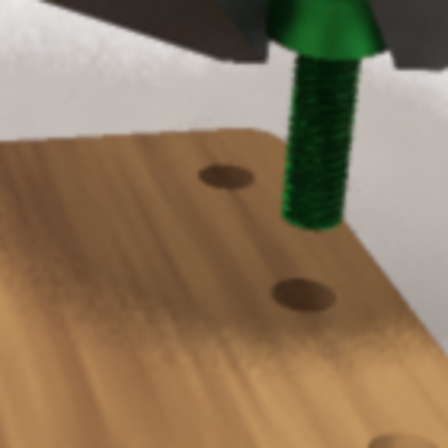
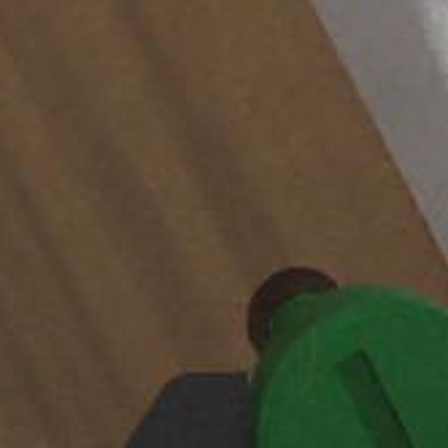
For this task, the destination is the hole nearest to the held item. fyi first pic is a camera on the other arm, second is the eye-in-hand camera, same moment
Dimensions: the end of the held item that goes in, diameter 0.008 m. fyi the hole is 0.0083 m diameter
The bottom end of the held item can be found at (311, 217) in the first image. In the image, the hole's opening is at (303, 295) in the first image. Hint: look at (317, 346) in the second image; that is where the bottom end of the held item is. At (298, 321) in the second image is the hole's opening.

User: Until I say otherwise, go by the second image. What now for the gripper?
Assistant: It's lined up and straight, so push it straight in.
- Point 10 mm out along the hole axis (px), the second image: (314, 342)
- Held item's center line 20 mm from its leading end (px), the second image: (358, 398)
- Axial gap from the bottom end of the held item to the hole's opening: 11.2 mm
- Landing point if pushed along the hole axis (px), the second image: (298, 322)
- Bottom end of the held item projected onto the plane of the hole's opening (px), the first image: (303, 295)
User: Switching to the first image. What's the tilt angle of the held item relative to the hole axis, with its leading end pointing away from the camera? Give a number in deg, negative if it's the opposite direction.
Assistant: 0
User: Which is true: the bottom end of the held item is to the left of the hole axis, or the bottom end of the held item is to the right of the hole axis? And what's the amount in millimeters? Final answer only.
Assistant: 0.0 mm
